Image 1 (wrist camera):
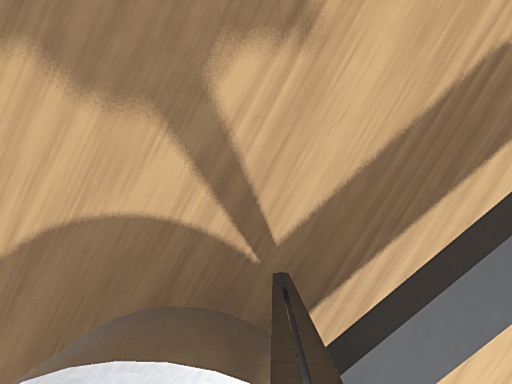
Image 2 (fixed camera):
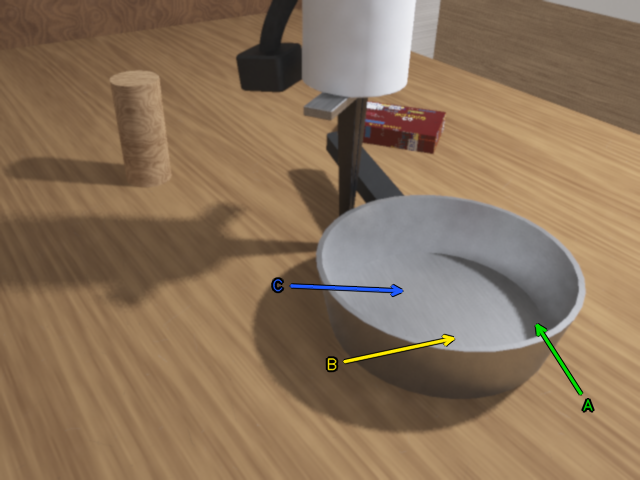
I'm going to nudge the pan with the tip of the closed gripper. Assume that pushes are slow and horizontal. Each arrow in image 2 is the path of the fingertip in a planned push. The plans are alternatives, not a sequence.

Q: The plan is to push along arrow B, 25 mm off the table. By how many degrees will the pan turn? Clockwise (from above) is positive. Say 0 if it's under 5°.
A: -23

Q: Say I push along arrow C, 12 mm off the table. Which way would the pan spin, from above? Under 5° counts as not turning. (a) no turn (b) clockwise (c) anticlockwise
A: a
